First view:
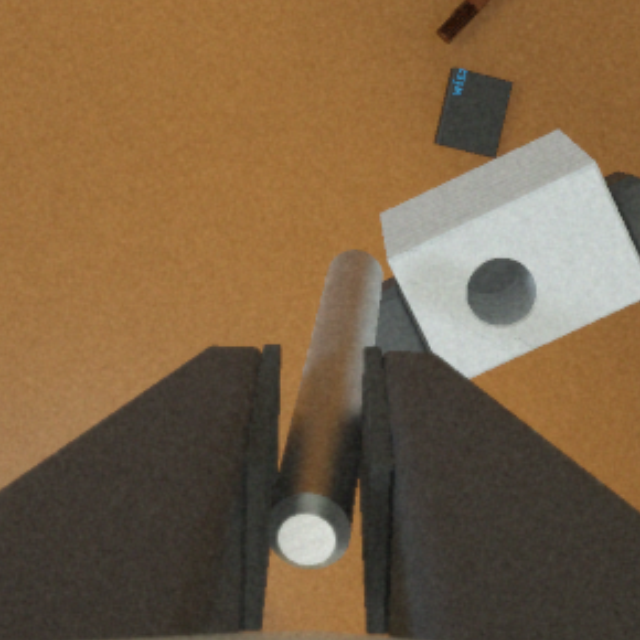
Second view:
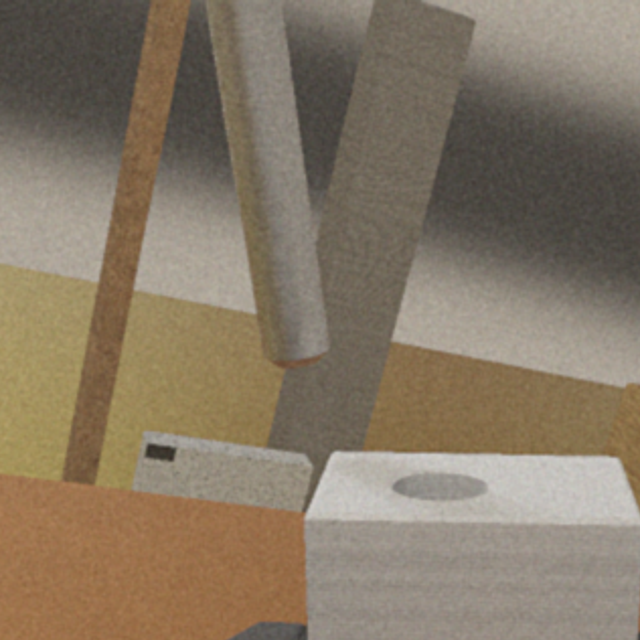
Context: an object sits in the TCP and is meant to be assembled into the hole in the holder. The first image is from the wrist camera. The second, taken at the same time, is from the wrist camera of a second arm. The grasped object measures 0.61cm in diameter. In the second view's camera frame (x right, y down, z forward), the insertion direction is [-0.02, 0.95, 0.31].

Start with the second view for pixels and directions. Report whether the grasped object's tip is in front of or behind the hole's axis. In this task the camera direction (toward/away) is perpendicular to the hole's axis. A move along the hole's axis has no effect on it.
Behind
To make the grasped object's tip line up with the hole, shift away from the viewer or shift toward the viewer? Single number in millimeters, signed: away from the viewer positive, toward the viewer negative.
-12.8
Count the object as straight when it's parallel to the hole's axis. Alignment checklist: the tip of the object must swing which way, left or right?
left
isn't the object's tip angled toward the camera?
no
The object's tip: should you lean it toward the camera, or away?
toward
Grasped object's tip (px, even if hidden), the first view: [355, 272]
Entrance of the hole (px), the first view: [501, 292]
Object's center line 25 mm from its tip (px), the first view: [338, 366]
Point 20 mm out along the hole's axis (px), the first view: [526, 346]
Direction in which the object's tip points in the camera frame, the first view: [0.08, -0.26, 0.96]
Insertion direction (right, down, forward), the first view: [0.00, -0.18, 0.98]
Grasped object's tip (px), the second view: [298, 362]
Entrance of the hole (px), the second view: [440, 484]
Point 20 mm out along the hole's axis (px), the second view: [442, 244]
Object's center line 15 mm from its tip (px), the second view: [272, 196]
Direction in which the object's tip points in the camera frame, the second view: [0.09, 0.93, 0.36]
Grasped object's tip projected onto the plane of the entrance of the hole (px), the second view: [300, 443]
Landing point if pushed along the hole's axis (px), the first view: [354, 255]
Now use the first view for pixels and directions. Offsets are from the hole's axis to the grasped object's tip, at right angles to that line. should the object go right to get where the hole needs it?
yes
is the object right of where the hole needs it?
no
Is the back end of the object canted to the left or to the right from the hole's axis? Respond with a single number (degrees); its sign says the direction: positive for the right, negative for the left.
-5.8
